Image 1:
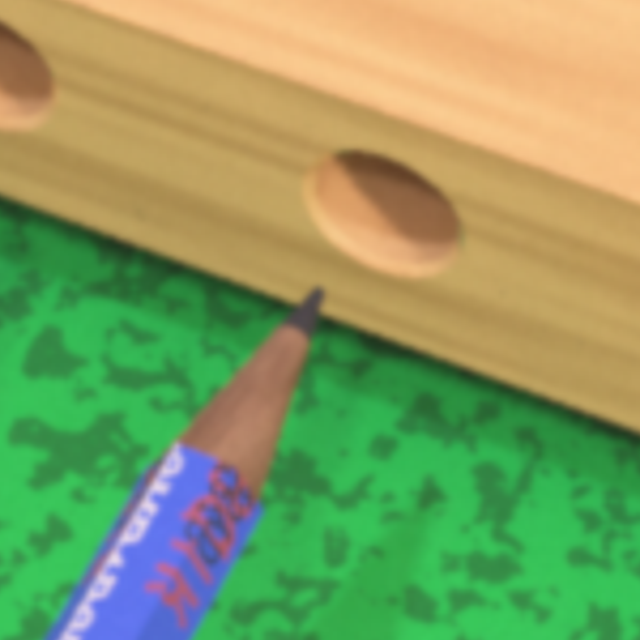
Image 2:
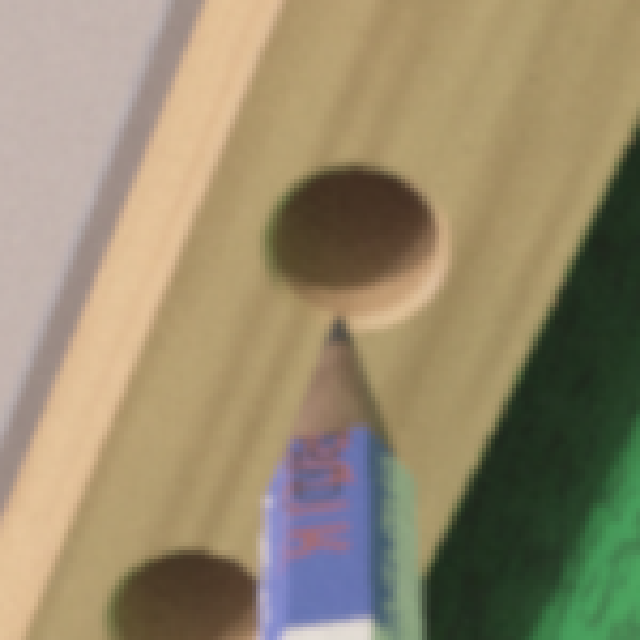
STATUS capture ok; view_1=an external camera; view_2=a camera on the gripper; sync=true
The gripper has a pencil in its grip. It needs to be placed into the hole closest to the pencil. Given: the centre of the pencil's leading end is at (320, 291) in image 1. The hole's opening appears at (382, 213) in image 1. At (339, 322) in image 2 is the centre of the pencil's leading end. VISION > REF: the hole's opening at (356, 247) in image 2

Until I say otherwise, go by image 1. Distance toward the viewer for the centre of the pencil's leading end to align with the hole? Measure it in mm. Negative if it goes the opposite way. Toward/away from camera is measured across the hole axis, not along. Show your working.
Image 1: leading end at (320, 291), hole at (382, 213)
Image 2: leading end at (339, 322), hole at (356, 247)
Let g be the gap along the axis, d the offset away from image 1's camera, and s the offset to the right in image 1
s ≈ -1.3 mm
In image 1 it looks 7.9 mm out along the axis: 0.8 g + 0.6 d = 7.9
In image 2 it looks -1.3 mm across the axis (right is positive): 0.79 d + 0.61 s = -1.3
Solving: g = 10.4 mm, d = -0.6 mm
Answer: -0.6
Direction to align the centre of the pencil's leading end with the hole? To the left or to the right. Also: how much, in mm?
Right, 1.3 mm
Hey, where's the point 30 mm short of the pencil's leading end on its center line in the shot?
(161, 564)
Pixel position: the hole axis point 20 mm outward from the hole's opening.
(282, 387)
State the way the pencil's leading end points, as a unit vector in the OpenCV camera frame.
[0.46, -0.68, 0.57]
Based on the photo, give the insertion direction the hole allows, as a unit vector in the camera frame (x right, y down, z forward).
[0.46, -0.68, 0.57]
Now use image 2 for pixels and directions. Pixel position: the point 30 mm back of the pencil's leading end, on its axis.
(339, 559)
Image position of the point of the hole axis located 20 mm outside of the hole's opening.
(357, 382)
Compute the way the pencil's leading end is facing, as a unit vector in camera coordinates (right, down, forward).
[0.00, -0.40, 0.91]
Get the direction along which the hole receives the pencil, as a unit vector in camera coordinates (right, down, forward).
[0.00, -0.40, 0.91]
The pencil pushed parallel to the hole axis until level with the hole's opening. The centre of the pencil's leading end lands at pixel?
(339, 254)
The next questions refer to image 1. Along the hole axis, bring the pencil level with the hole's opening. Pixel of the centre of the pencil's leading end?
(371, 201)
